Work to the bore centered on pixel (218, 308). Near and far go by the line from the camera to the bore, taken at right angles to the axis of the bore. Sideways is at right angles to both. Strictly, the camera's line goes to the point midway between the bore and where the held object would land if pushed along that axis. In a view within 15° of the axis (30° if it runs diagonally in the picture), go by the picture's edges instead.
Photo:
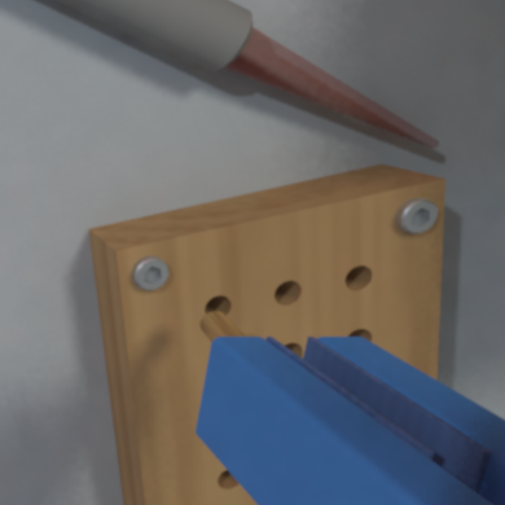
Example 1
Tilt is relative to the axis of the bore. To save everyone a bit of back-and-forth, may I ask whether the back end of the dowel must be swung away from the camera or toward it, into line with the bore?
Away

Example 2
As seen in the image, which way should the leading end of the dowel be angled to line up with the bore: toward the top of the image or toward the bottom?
bottom

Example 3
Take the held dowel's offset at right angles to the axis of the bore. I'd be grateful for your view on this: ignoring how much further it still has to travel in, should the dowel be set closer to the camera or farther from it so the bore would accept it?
farther

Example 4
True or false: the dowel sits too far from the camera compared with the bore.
False
